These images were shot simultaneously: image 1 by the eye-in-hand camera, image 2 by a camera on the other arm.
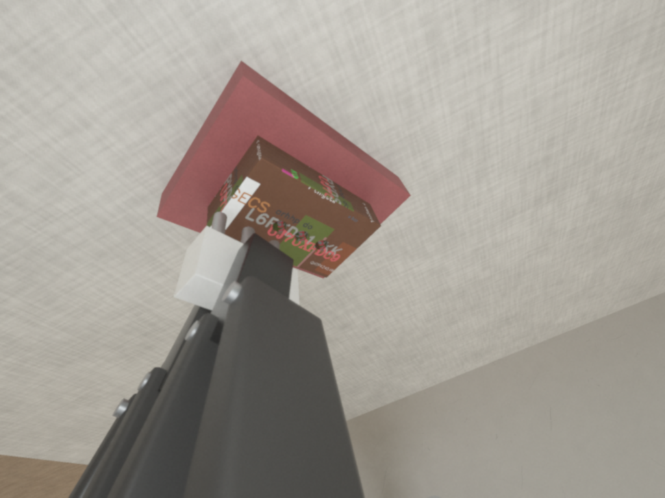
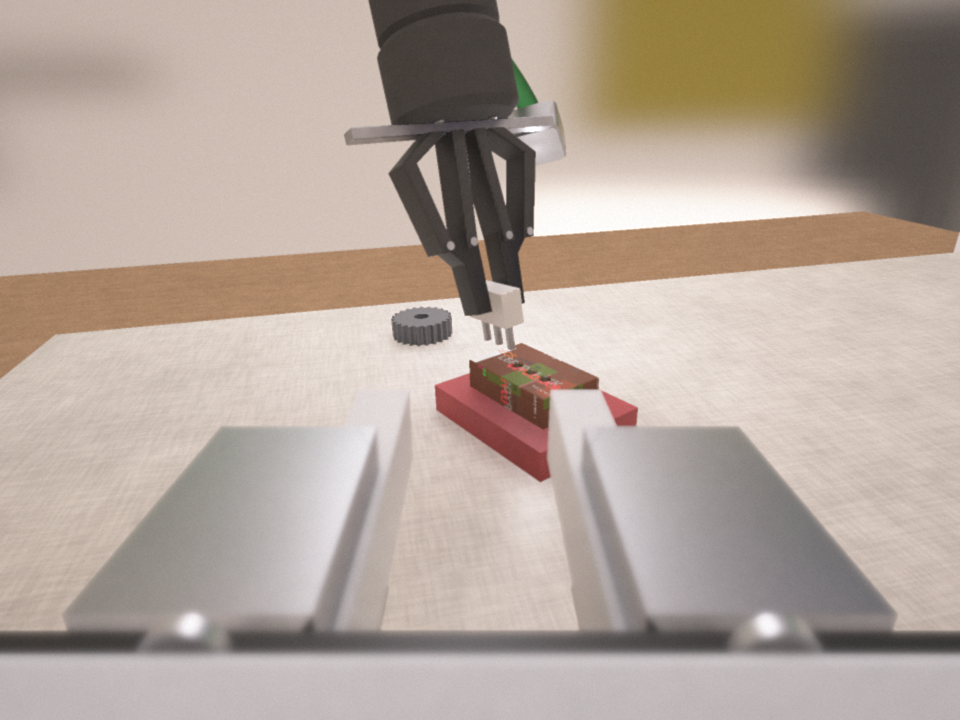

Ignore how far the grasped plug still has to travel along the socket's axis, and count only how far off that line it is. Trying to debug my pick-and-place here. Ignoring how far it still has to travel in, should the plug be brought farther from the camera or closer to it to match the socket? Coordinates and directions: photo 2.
Closer
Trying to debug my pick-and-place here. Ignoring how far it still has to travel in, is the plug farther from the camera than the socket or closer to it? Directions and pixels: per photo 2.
Farther
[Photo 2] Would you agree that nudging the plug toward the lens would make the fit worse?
No
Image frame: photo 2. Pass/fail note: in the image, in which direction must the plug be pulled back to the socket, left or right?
Right
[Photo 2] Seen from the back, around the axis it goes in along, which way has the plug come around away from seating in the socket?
Clockwise
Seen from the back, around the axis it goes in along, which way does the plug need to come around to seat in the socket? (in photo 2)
Counterclockwise
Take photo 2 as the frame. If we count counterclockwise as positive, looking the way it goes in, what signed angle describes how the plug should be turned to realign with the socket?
2°
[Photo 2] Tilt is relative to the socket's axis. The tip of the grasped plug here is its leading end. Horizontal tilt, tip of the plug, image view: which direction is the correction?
Left
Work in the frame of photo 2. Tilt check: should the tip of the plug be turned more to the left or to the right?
left
